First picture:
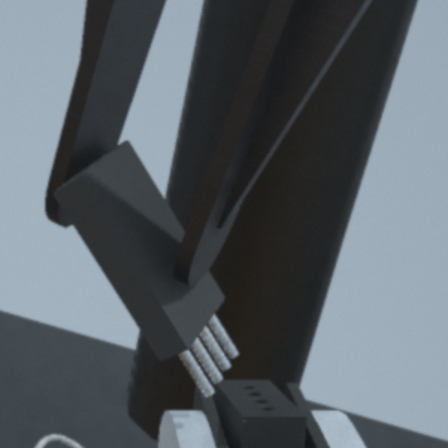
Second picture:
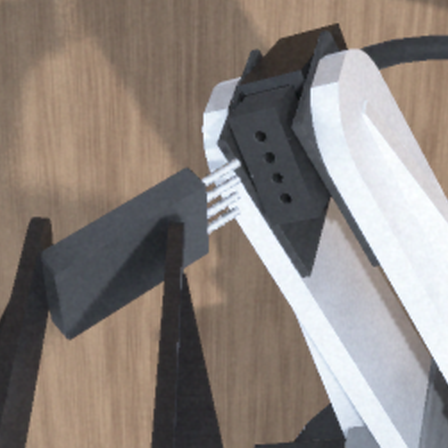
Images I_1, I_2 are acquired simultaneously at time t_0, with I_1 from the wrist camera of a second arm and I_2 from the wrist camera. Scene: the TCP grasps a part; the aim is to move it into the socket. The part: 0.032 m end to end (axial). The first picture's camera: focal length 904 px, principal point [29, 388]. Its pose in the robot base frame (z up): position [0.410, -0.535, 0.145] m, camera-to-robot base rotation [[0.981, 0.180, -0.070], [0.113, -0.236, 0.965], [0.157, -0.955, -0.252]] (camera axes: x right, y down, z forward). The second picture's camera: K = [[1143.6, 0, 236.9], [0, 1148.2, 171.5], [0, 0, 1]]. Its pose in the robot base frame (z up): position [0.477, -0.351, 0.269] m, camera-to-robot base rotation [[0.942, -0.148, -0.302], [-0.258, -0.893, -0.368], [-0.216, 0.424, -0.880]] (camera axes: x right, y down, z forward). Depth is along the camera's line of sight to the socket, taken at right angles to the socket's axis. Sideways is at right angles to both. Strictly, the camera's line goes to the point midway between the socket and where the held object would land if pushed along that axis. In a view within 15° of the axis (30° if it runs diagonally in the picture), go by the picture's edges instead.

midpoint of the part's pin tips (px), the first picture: [222, 374]
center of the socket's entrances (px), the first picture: [256, 397]
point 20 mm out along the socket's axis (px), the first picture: [266, 247]
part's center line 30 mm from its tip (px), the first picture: [101, 181]
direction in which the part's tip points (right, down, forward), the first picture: [0.55, 0.81, 0.20]
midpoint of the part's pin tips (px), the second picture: [237, 186]
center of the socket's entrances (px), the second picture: [272, 168]
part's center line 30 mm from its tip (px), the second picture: [67, 290]
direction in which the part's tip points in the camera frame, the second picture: [0.78, -0.47, 0.42]
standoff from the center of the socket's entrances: 0.33 cm
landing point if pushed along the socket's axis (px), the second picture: [245, 176]
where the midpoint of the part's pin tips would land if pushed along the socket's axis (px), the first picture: [220, 398]
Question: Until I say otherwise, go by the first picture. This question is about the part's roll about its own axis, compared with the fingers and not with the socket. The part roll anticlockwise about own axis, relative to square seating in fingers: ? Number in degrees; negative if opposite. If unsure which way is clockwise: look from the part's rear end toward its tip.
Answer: 4
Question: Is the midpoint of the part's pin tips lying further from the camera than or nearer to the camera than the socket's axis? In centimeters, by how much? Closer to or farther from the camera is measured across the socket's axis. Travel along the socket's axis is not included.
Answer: nearer, 0.15 cm
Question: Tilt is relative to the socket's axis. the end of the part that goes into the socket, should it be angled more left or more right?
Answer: left
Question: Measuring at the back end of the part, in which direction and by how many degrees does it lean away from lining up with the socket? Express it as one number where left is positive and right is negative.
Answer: +33°
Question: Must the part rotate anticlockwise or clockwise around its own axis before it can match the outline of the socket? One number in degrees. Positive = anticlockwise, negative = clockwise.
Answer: 33
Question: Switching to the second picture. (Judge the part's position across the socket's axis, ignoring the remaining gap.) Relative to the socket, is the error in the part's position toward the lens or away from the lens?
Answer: Away from the lens
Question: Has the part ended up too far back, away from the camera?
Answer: Yes
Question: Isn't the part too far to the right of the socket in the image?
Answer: No
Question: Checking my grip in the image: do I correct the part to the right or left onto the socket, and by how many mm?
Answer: Right, 2.6 mm
